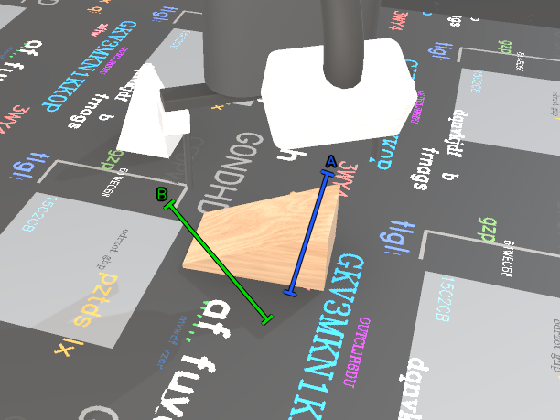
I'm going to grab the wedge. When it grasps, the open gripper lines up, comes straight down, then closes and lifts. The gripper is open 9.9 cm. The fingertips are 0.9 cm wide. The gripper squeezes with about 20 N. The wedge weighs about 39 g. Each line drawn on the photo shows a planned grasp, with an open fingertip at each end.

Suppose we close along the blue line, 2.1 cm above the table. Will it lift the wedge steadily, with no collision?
Yes.
